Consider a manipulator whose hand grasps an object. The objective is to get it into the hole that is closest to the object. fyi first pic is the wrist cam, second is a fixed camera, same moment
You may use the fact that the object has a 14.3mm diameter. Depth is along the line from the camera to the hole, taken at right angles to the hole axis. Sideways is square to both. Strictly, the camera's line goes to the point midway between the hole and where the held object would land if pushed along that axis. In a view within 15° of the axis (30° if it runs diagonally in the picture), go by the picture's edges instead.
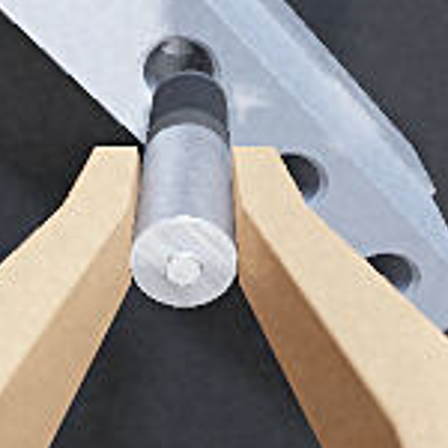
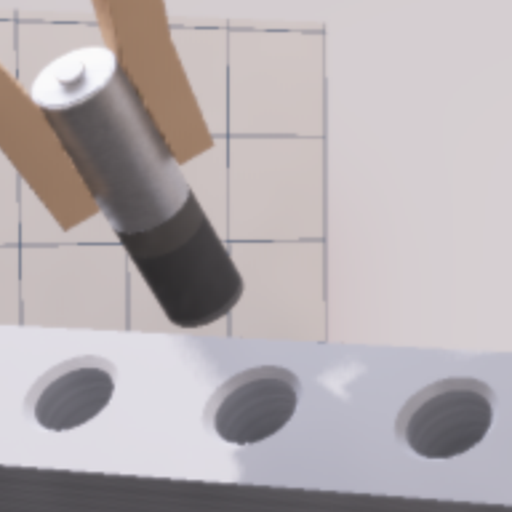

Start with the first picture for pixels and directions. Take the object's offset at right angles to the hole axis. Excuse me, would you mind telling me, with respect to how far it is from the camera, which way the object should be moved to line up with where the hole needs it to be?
Farther from the camera
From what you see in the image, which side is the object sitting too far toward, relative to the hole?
The right
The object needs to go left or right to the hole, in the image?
Left
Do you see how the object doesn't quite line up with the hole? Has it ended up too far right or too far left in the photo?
It's ended up too far right.
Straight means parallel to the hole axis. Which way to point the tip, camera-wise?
Toward the camera.
